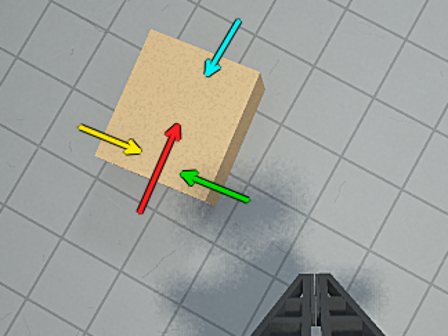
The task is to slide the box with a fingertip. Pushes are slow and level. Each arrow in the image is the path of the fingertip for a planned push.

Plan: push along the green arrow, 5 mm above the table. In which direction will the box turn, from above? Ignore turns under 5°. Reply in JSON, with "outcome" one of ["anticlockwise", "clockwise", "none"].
{"outcome": "clockwise"}
